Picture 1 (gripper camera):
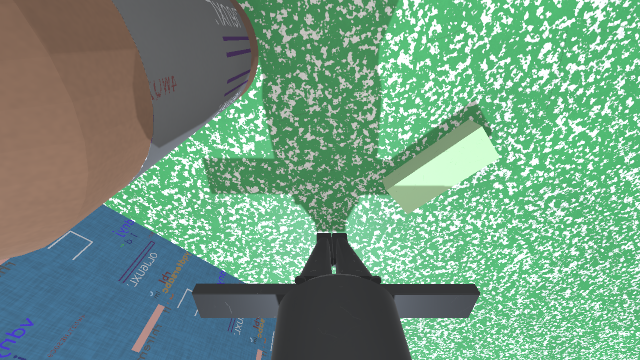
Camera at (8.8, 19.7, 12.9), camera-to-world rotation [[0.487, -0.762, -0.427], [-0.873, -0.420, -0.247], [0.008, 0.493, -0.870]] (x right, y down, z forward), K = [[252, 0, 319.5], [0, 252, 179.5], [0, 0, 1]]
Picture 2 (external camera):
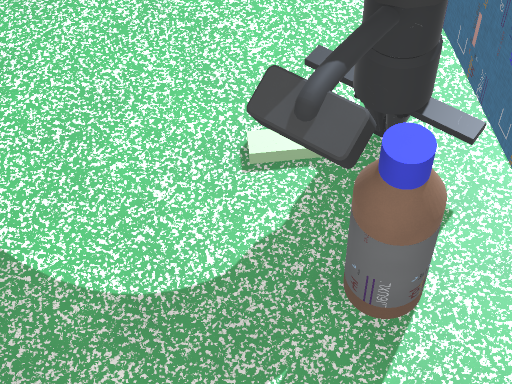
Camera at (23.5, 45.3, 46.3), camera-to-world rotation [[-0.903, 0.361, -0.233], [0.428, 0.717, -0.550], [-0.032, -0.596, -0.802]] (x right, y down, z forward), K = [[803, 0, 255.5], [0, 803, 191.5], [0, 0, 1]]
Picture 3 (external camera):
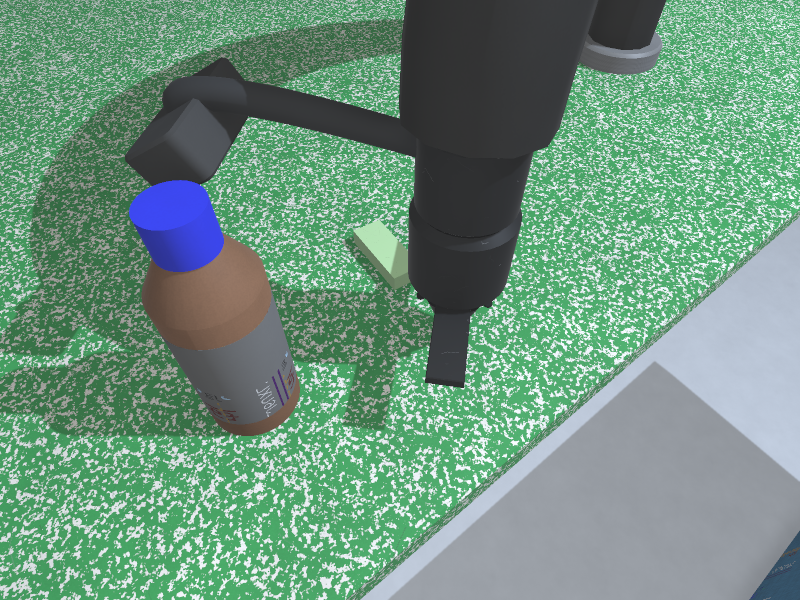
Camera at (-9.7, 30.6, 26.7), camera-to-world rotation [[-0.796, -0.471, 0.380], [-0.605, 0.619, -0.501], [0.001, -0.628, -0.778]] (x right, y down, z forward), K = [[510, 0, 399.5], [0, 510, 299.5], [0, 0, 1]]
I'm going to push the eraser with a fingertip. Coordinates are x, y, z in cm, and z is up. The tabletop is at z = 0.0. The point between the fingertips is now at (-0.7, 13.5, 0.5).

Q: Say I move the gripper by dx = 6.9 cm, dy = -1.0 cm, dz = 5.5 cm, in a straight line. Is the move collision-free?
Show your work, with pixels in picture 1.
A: Path of the gripper's tip: (331, 237) to (463, 225)
Height above the table: 0.5 cm to 6.0 cm
Nothing is in the way.
Answer: Yes.
